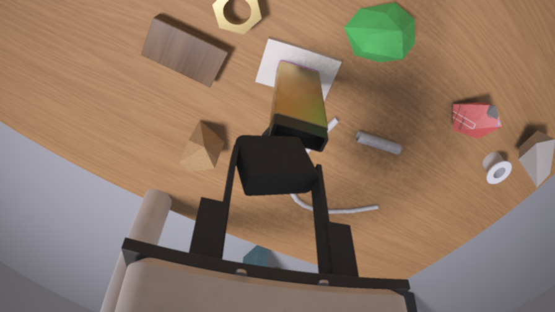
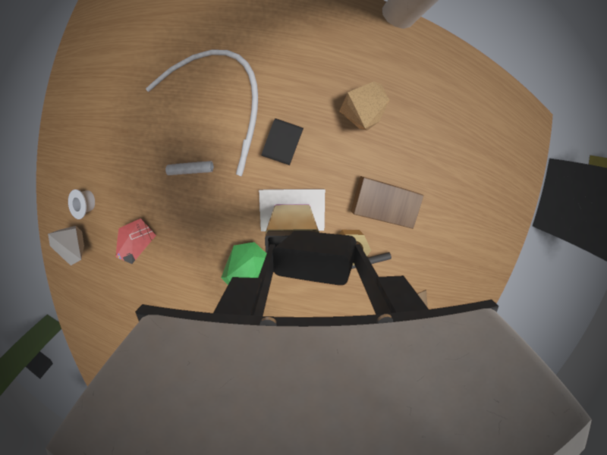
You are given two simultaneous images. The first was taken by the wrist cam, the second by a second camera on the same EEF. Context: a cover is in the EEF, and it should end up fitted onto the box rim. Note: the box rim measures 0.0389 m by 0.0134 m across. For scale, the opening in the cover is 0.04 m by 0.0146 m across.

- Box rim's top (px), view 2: [292, 244]
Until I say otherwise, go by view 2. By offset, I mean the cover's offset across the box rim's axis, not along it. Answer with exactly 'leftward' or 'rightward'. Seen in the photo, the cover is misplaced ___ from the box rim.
rightward
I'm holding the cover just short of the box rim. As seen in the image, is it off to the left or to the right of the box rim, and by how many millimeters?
To the right, 20.5 mm
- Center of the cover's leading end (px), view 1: [267, 146]
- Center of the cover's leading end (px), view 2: [323, 245]
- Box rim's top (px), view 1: [299, 138]
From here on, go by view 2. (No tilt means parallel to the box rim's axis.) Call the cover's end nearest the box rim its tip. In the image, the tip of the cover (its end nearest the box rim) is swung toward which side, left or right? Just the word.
right
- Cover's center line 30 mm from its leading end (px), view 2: [310, 264]
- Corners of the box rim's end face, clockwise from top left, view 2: [264, 235], [320, 235], [319, 252], [265, 253]
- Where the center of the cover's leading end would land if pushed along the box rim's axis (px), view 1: [268, 134]
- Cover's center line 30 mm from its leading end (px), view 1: [281, 181]
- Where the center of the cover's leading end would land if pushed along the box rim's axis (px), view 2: [321, 239]
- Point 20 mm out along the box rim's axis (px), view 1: [299, 157]
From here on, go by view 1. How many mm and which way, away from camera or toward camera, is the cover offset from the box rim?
1.7 mm toward the camera.
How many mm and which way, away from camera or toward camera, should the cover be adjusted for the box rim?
1.7 mm away from the camera.
